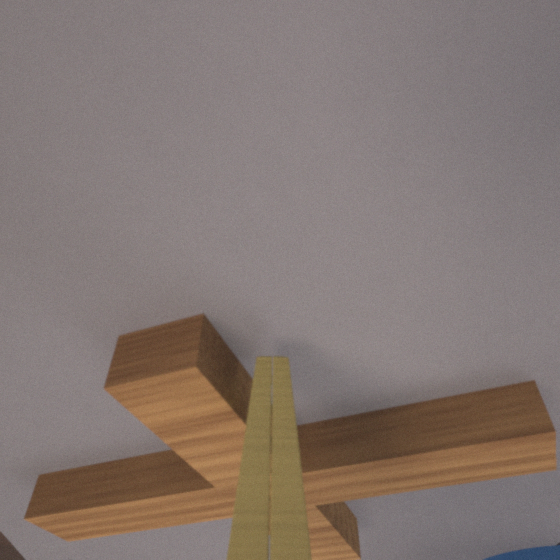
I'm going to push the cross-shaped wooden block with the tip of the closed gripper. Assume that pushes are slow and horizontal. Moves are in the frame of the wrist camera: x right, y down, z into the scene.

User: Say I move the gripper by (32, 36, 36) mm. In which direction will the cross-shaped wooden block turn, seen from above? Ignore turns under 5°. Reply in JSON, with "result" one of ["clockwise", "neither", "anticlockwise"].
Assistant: {"result": "clockwise"}

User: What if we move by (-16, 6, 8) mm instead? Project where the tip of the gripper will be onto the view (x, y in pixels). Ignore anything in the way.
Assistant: (210, 390)

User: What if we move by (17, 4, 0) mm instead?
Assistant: (346, 388)
